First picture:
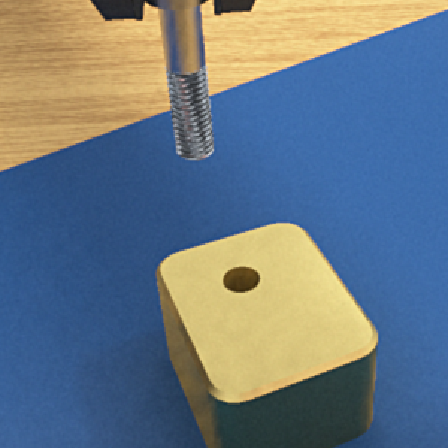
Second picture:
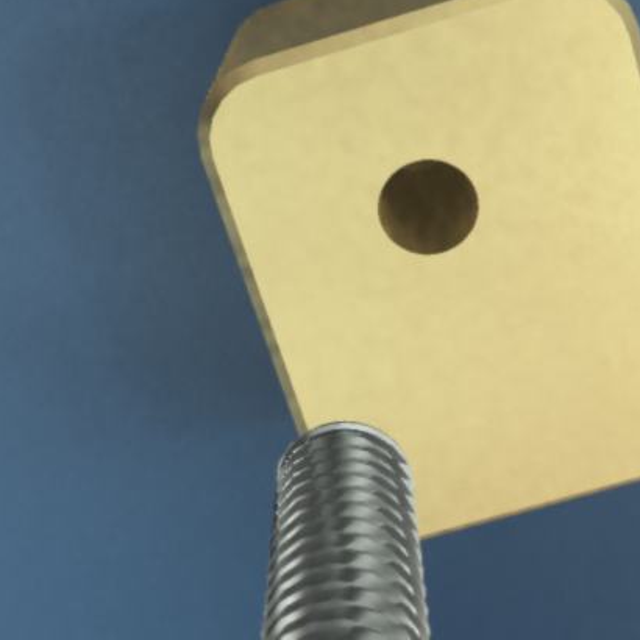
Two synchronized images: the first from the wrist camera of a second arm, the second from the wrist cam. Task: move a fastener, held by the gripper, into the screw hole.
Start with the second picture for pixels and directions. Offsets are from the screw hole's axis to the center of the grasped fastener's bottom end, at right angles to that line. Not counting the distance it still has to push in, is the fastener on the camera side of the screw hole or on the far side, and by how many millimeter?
On the far side, 1.7 mm.
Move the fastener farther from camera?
No
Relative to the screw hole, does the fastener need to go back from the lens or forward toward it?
Forward toward the lens, 1.7 mm.
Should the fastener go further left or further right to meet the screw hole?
right
